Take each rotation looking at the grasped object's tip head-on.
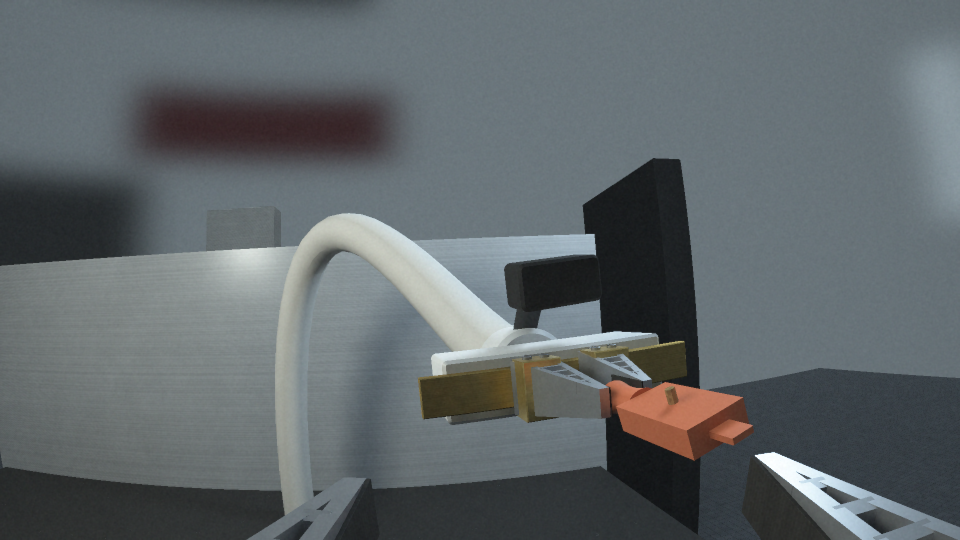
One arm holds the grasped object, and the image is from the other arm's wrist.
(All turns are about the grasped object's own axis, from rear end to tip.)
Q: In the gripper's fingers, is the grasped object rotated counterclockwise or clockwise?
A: Counterclockwise
